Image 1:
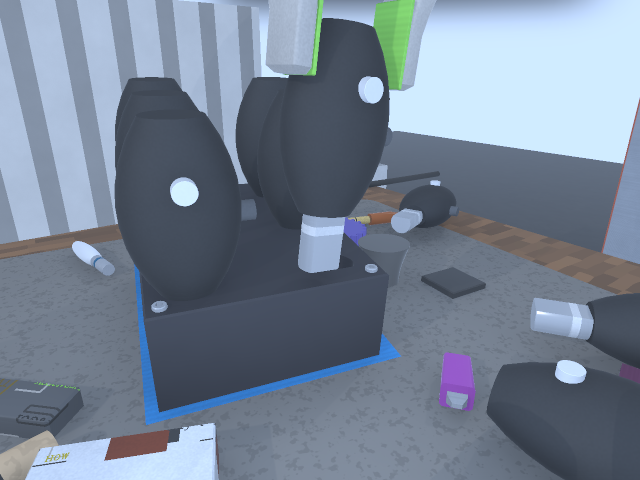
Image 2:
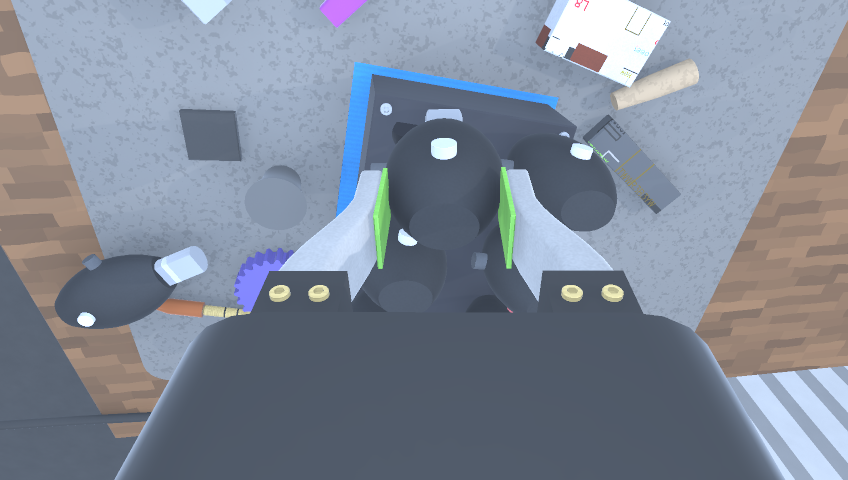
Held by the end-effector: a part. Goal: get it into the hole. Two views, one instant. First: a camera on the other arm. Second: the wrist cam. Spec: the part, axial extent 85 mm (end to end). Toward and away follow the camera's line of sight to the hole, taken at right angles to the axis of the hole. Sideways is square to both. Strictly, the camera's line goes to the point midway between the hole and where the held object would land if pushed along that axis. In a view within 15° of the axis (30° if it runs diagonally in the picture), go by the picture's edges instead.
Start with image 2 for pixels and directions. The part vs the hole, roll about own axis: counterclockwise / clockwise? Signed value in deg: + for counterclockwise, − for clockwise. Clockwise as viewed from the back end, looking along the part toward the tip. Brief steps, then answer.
Across its tip, its midline runs from [426, 119] to [461, 118]
Matched to the hole, that would run from [426, 115] to [460, 122]
So it's rolled about 12° counterclockwise
Final answer: +12
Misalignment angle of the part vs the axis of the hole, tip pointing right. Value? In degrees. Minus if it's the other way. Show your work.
Tip at [443, 118]
50 mm back along its center line: [444, 172]
If it were straight, that would be at [466, 159]
The difference has a component of 25.5 px left
At about 2.91 px/mm, that's 25.5 / 2.91 = 8.8 mm
Its back end leans asin(8.8 / 50) = 10° that way, so its tip points right
Final answer: +10
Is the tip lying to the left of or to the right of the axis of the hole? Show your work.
Tip at [443, 118], hole at [410, 134]
Gap along the axis ≈ 6.3 mm
Pushed straight in, it lands at [441, 114]
Its miss has a component of 36.7 px right
Scale that way ≈ 2.28 px/mm
Offset = 36.7 / 2.28 = 16.1 mm
Final answer: right
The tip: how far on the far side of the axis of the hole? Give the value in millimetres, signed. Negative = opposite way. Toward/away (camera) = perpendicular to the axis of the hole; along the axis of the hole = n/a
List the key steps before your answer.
Image 2: tip at [443, 118], hole at [410, 134]
Image 1: tip at [318, 267], hole at [334, 263]
Let g be the gap along the axis, d the offset away from image 2's camera, and s the offset to the right in image 2
s ≈ 16.1 mm
In image 2 it looks -1.7 mm out along the axis: 0.31 g + 0.94 d - 0.11 s = -1.7
In image 1 it looks -1.8 mm out along the axis: 0.87 g + 0.25 d - 0.42 s = -1.8
Solving: g = 6.3 mm, d = -2.0 mm
Final answer: -2.0
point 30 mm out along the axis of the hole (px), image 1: [339, 196]
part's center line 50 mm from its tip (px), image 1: [333, 134]
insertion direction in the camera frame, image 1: [-0.04, 0.90, 0.44]
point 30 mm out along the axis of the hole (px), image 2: [417, 157]
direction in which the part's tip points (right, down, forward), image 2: [0.02, -0.57, 0.82]
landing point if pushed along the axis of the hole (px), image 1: [317, 281]
